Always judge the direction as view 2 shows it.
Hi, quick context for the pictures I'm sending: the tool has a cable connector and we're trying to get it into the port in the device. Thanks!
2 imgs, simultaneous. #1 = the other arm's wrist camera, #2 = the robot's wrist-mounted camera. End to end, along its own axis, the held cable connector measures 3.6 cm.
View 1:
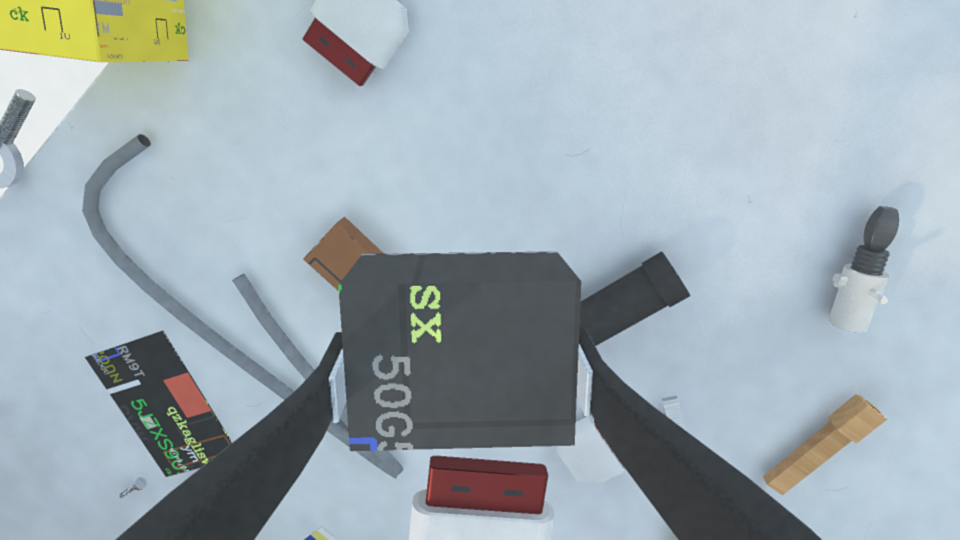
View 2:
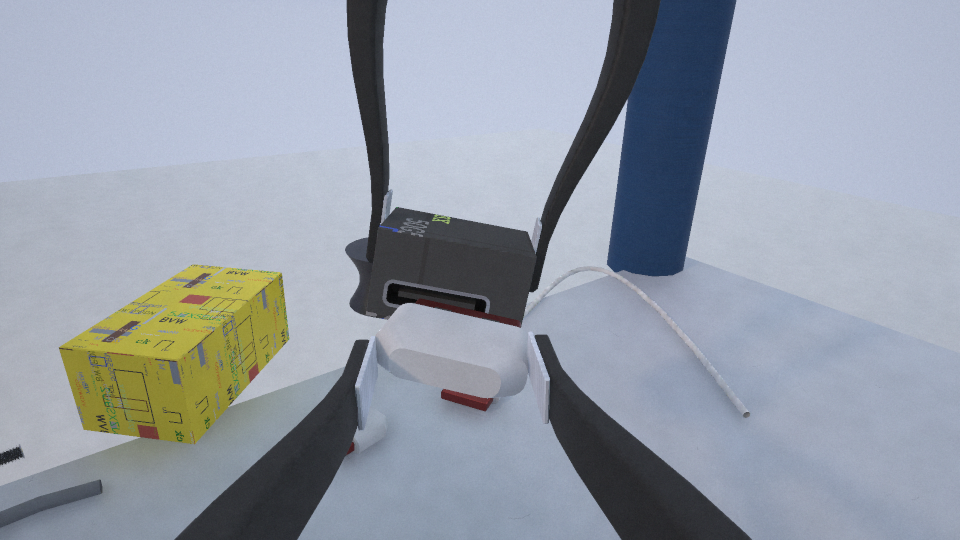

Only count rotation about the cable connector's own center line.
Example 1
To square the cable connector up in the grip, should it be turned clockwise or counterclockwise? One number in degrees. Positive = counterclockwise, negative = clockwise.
11
